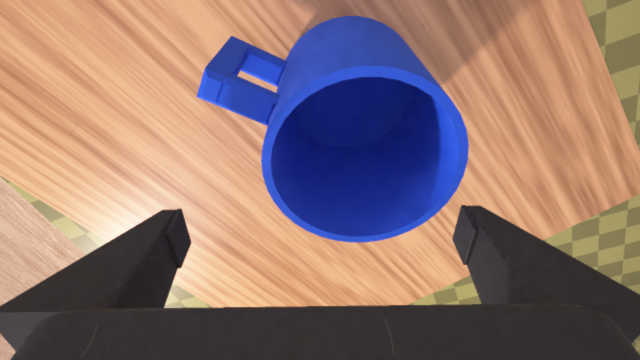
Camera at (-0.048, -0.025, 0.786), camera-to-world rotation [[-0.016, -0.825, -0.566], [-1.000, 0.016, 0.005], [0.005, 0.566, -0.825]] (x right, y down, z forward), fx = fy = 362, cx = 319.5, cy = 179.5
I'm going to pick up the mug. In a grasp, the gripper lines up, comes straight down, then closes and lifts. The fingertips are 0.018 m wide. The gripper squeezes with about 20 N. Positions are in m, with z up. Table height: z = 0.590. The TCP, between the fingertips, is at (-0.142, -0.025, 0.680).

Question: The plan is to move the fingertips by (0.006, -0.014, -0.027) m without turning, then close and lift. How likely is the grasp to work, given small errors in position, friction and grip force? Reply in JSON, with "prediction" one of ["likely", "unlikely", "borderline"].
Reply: {"prediction": "likely"}

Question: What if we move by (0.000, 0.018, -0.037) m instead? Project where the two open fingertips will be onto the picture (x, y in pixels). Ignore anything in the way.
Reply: (172, 173) and (392, 170)

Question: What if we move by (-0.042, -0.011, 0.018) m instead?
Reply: (224, 330) and (476, 327)
